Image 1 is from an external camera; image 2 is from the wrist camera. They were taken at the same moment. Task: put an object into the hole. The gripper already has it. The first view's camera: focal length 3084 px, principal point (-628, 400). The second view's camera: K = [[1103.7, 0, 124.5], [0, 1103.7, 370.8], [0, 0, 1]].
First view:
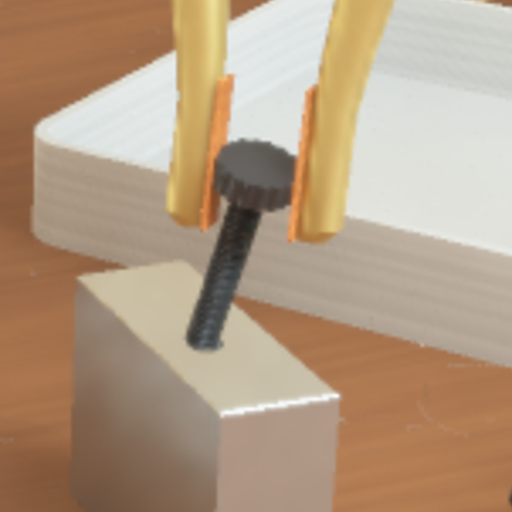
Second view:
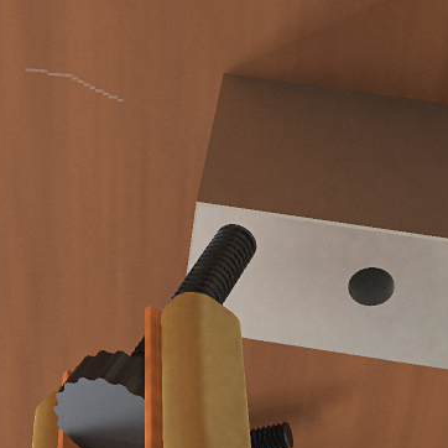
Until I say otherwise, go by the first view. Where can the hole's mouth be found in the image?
(205, 344)
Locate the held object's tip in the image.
(201, 341)
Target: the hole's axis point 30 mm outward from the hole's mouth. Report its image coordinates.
(214, 162)
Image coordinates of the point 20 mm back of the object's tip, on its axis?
(237, 233)
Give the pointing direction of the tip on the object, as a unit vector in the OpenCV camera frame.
[-0.08, 0.76, 0.64]
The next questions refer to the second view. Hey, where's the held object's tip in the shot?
(236, 241)
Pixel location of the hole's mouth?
(371, 286)
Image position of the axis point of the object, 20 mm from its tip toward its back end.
(165, 348)
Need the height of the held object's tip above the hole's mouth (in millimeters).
9.5 mm
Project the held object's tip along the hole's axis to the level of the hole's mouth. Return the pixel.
(242, 201)
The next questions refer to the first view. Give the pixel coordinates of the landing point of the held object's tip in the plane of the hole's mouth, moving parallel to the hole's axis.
(198, 399)
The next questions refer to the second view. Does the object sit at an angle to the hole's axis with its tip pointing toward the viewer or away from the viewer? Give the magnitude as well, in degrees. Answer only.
toward, 4°
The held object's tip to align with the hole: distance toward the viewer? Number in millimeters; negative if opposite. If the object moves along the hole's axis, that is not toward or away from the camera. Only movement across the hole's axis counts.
-11.4
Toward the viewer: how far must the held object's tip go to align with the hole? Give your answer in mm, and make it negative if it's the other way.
-11.4
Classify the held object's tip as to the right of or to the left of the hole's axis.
left
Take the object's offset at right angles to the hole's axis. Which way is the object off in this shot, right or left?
It's off to the left.
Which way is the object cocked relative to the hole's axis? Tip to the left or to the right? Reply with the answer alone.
right
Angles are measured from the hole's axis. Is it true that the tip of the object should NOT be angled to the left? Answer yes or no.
no
